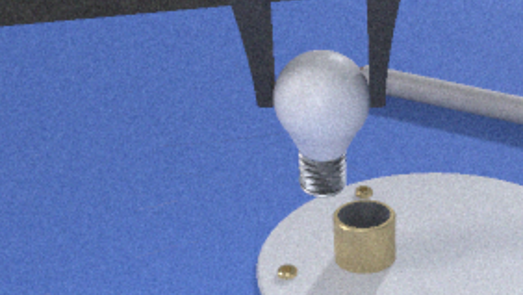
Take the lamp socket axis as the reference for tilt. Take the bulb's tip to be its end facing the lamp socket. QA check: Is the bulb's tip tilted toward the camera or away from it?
The tip is tilted 8° away from the camera.
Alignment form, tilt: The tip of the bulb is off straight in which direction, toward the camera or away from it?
The tip is off straight by 8° away from the camera.
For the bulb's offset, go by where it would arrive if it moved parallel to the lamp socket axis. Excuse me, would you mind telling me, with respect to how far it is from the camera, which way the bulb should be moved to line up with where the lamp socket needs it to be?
Nearer the camera
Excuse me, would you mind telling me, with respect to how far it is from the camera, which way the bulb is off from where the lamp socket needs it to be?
Too far from the camera
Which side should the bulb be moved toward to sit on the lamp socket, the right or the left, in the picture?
right
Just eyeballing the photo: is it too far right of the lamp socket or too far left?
It's too far left.
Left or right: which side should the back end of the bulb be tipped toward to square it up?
Left
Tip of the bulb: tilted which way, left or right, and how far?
2° to the left
